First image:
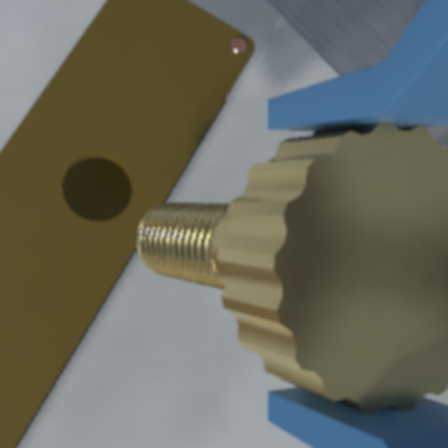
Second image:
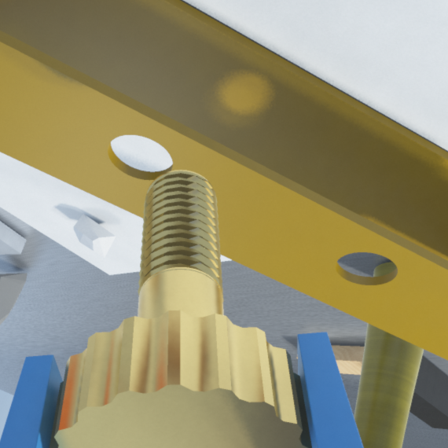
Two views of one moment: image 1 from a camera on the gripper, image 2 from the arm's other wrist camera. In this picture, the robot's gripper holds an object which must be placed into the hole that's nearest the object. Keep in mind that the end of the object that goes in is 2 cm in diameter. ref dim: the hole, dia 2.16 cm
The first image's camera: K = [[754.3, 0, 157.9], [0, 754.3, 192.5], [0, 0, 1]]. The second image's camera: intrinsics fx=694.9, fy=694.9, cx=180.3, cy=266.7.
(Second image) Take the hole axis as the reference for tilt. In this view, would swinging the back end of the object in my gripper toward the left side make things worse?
No

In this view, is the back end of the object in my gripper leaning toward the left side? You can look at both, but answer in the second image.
No

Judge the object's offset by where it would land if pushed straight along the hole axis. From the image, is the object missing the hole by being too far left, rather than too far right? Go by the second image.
No

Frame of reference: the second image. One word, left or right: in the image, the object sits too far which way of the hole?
right

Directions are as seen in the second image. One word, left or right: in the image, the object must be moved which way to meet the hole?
left

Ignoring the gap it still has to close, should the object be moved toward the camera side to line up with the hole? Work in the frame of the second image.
No

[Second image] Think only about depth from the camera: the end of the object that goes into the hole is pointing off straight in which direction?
Away from the camera

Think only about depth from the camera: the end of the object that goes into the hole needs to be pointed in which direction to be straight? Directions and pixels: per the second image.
Toward the camera
